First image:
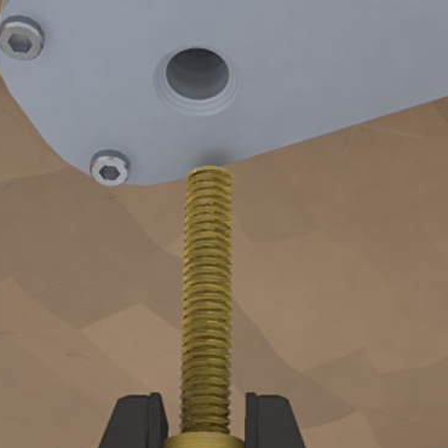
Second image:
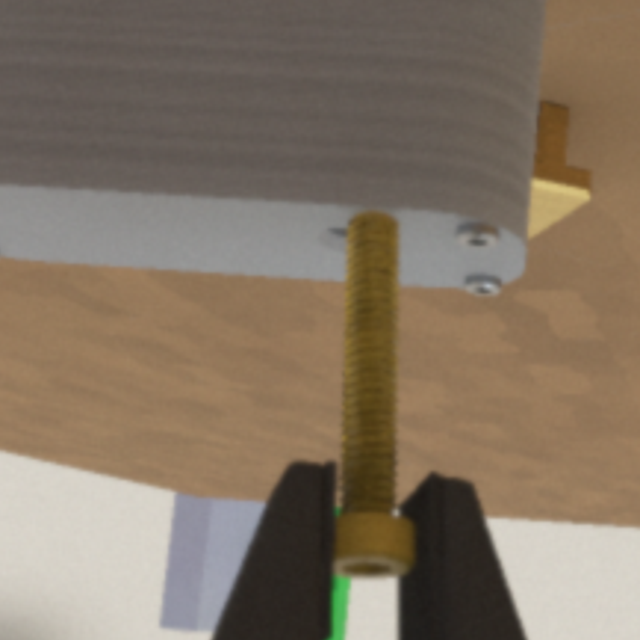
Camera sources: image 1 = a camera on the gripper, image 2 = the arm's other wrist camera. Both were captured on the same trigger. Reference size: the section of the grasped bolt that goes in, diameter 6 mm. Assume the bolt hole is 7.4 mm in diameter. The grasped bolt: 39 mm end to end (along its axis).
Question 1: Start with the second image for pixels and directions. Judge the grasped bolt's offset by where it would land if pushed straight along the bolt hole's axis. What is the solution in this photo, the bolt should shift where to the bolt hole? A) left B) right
A
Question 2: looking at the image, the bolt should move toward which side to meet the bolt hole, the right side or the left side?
the left side
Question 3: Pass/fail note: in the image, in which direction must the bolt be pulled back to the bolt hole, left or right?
Left
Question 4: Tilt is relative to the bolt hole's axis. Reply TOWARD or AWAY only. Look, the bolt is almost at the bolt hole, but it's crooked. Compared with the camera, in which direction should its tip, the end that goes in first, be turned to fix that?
TOWARD
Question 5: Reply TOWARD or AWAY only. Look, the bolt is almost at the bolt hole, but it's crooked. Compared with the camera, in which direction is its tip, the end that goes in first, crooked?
AWAY
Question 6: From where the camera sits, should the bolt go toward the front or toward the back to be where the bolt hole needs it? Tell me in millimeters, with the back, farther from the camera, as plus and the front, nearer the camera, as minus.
+13 mm
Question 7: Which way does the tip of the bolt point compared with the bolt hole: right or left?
Left
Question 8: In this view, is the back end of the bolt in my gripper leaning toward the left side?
No
